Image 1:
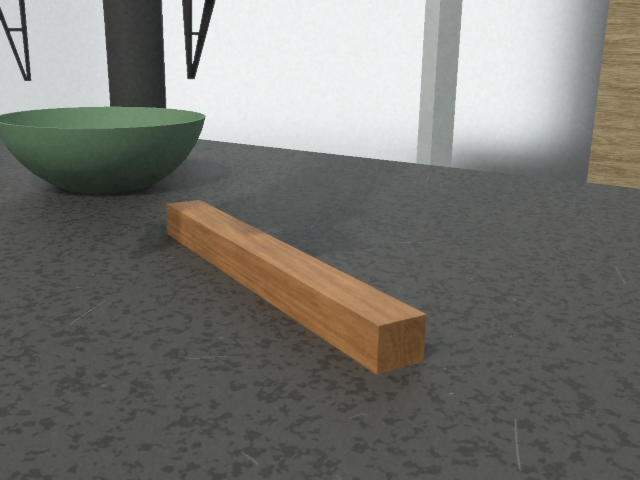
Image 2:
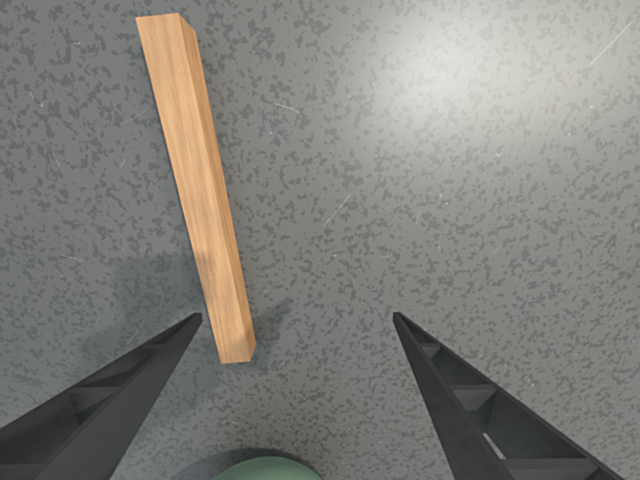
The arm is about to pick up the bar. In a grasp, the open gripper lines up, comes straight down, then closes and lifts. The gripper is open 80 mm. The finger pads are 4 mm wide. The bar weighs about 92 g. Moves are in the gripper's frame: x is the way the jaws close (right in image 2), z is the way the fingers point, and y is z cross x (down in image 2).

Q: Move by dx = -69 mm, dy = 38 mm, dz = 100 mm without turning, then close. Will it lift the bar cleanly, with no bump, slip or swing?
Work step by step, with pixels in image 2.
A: Open fingertips: (176, 287) and (272, 287)
Their height above the table: 17 mm
Way in: clear.
The fingers overlap it by 6 mm from their tips.
Width at the pads: 26 mm
Once gripped, the pads press on it about 5° from head-on.
Weight: about 92 g
Center of mass: (209, 219), 58 mm horizontally from the middle of where it's gripped
The pads can hold that.
Answer: Yes.

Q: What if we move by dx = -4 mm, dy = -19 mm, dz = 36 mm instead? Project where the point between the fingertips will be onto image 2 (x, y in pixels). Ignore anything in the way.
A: (294, 246)

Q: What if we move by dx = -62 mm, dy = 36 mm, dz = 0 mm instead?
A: (165, 385)
